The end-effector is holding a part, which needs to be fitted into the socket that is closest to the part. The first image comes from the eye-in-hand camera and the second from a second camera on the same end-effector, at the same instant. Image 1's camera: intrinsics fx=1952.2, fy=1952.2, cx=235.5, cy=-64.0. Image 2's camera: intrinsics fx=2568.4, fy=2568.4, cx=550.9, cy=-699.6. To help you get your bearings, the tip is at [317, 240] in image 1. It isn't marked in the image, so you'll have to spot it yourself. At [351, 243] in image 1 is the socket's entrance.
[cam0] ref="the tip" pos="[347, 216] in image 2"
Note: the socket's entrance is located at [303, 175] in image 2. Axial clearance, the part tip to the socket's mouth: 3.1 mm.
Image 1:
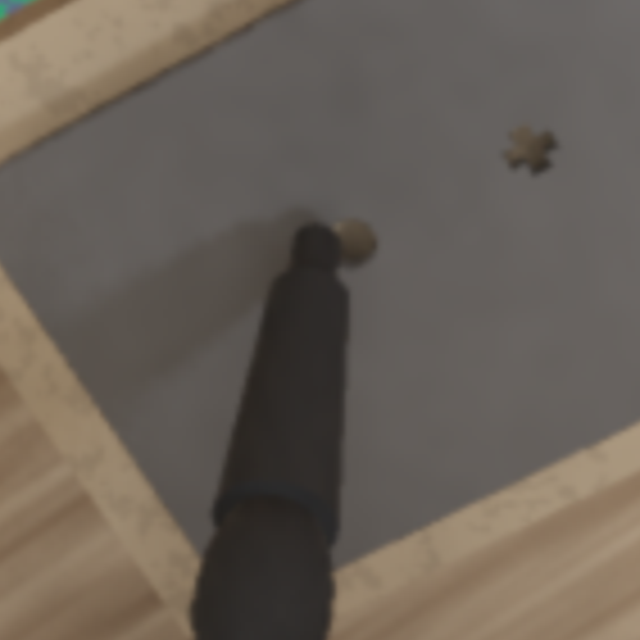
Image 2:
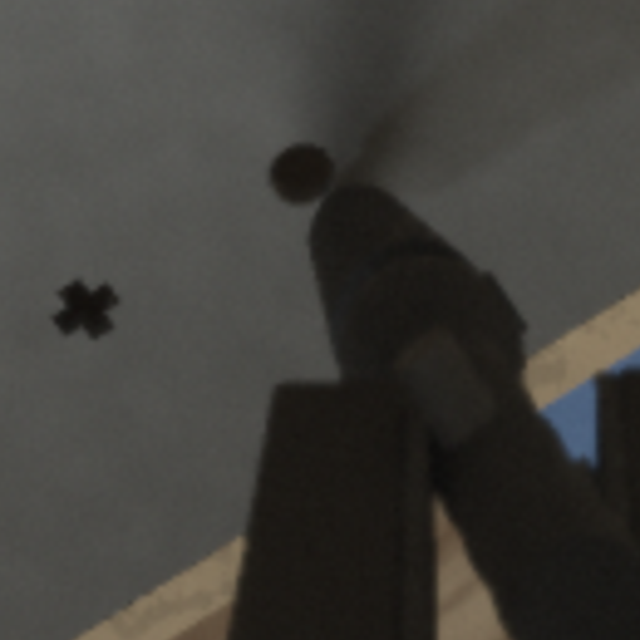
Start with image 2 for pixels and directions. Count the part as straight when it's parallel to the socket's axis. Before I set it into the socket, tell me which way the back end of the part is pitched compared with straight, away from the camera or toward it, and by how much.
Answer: Toward the camera by 19°
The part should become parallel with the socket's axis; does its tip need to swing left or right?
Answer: Right
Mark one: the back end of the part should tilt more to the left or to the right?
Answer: left
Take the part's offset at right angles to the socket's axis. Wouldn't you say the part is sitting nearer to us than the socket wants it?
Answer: No
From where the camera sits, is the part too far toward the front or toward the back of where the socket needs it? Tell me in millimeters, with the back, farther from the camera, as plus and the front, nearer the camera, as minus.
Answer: +2 mm
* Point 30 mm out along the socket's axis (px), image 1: [354, 408]
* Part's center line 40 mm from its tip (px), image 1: [261, 613]
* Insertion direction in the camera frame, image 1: [0.05, -0.28, 0.96]
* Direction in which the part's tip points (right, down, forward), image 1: [0.14, -0.58, 0.81]
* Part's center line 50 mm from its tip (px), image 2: [464, 410]
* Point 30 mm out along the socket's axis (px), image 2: [315, 427]
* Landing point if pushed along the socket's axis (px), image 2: [345, 193]
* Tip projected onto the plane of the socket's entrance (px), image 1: [318, 226]
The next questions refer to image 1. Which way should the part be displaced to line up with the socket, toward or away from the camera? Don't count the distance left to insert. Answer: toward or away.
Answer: away
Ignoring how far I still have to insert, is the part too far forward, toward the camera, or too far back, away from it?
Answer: It's too far forward.
